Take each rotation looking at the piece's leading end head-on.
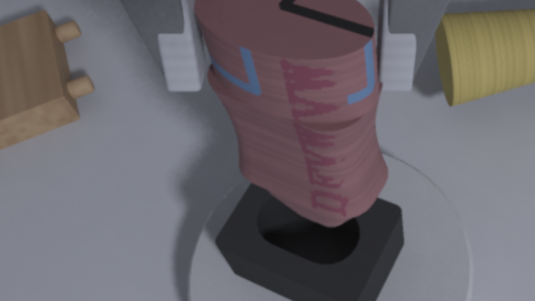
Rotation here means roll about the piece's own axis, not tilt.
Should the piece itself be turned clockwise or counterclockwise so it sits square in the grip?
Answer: Clockwise
